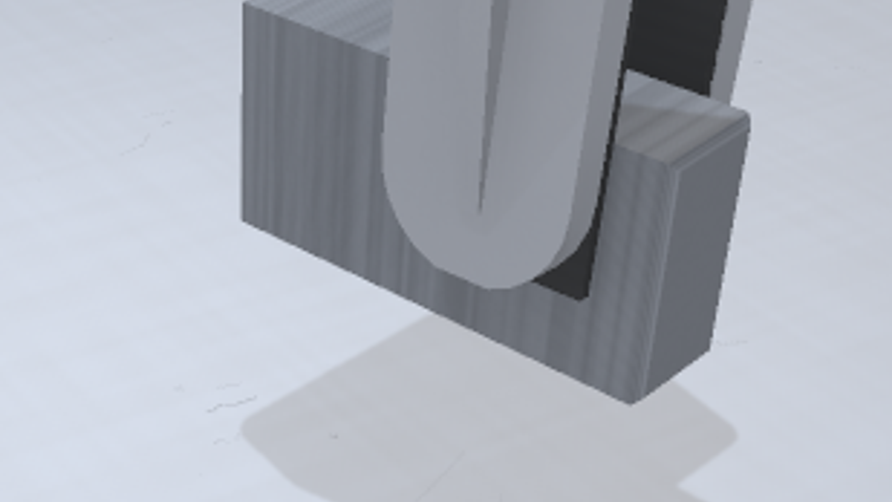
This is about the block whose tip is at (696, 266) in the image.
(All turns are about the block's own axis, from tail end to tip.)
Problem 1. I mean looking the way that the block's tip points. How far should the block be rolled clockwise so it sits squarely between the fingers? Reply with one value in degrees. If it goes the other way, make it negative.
-5
